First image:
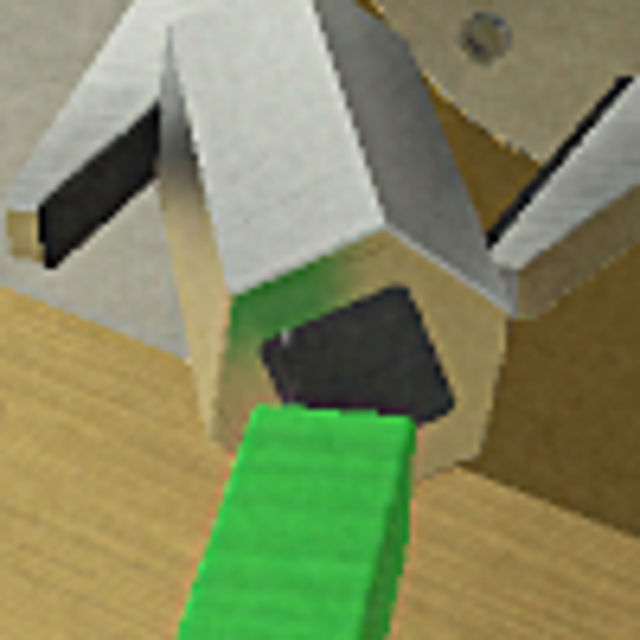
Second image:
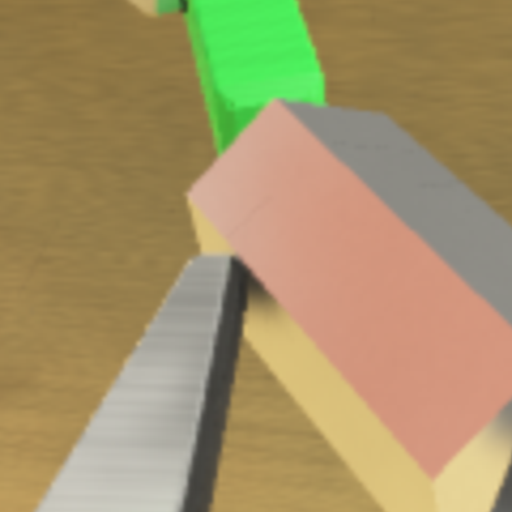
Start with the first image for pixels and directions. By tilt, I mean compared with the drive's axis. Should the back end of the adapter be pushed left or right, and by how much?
Right, 15°
